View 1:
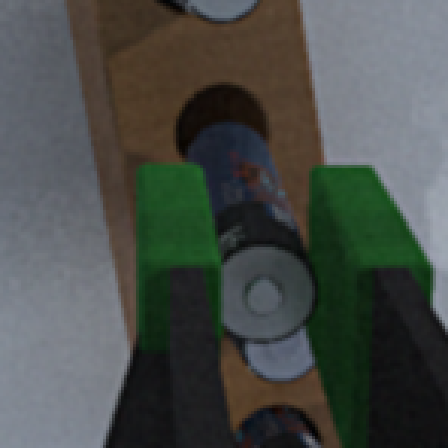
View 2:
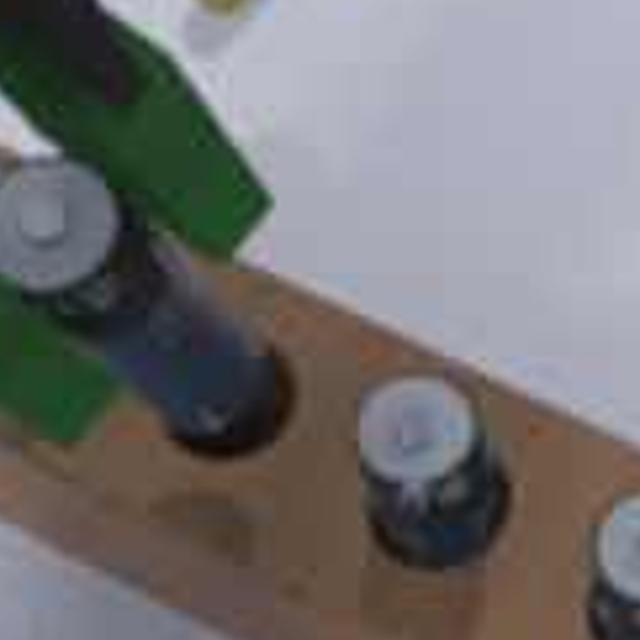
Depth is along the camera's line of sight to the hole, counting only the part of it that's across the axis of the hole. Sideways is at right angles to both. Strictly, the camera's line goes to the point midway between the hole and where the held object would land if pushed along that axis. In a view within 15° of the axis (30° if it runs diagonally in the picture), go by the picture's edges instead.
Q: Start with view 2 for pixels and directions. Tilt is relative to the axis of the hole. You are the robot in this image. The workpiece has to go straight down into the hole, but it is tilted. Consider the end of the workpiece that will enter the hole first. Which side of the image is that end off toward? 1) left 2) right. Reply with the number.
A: 2
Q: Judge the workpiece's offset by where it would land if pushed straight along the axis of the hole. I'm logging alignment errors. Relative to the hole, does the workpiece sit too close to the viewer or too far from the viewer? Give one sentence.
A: It sits too close to the viewer.
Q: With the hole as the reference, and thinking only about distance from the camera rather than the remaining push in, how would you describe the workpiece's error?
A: Closer to the camera than the target
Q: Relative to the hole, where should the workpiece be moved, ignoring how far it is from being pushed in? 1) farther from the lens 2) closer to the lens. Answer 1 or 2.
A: 1
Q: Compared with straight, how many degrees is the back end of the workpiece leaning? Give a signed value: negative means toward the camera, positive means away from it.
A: -8°
